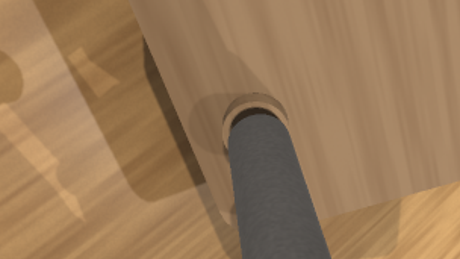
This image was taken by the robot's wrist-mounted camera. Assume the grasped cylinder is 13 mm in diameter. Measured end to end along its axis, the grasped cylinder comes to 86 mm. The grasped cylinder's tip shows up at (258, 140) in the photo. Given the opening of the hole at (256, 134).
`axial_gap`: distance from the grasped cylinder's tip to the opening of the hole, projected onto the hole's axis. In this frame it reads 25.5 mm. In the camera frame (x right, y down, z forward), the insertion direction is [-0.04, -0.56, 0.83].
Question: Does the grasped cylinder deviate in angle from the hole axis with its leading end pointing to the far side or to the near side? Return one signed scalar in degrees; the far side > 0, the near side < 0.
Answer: -2

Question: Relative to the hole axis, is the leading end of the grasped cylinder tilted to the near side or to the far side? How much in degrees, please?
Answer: Near side, 2 degrees

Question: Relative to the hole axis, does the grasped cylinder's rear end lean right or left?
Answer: Right

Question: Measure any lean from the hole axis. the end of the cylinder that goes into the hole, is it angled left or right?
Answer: left

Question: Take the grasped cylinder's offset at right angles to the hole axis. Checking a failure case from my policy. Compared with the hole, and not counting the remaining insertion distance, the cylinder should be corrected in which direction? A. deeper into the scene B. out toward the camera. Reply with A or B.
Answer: A

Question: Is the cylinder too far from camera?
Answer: No

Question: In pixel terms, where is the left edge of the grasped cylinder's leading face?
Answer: (235, 141)

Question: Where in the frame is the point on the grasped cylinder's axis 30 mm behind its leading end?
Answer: (277, 220)

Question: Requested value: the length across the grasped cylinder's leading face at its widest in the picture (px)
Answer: 45 px

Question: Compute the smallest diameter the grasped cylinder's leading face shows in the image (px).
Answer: 41 px

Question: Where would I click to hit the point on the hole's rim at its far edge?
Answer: (256, 158)

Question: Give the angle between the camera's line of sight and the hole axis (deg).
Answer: 24 degrees

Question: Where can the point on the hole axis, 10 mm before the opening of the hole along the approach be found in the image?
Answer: (256, 151)

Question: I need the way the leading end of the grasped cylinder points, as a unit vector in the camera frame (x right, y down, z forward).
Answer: [-0.13, -0.58, 0.80]

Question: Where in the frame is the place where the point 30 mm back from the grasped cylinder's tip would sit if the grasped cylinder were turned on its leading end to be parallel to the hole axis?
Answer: (260, 216)

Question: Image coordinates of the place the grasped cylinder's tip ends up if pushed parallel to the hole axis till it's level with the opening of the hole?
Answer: (256, 96)
